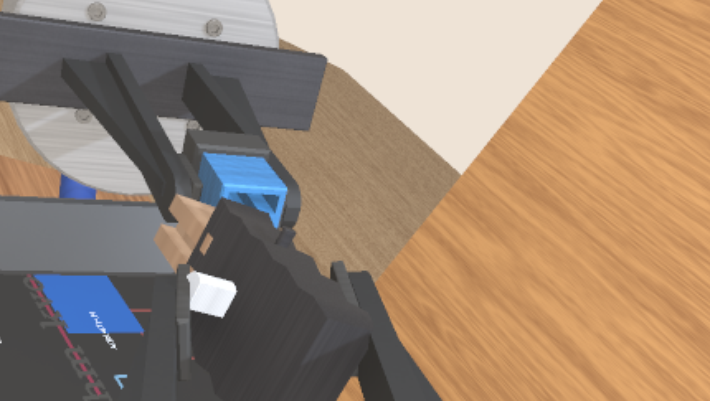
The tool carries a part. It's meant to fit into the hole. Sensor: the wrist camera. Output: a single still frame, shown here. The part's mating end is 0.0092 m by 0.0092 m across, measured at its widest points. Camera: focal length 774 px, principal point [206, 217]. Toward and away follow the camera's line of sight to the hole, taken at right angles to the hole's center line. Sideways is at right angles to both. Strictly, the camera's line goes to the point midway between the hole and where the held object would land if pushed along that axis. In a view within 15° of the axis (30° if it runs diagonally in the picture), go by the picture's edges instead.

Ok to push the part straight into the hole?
Not yet. Tilt the part's back end 6.3 degrees left and 3.2 degrees towards the camera, pivoting on its tip. Turn it 17.4 degrees counterclockwise, as seen from its back end. Shift the part 10 mm right and 8 mm away from the camera. Then guide it straight in.
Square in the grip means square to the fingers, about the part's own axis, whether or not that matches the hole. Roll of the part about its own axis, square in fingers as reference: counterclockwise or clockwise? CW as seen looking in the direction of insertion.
Clockwise
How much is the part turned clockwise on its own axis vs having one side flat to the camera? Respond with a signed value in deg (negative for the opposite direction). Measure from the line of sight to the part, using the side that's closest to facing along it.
-29.3
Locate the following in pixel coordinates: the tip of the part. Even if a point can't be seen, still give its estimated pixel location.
[186, 223]
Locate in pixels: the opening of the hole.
[248, 217]
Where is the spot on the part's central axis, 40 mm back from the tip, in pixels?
[290, 356]
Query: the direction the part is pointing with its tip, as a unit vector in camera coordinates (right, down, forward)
[-0.37, -0.44, 0.82]
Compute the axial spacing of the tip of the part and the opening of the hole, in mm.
3 mm
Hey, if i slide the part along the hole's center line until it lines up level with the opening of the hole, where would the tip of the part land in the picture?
[182, 215]
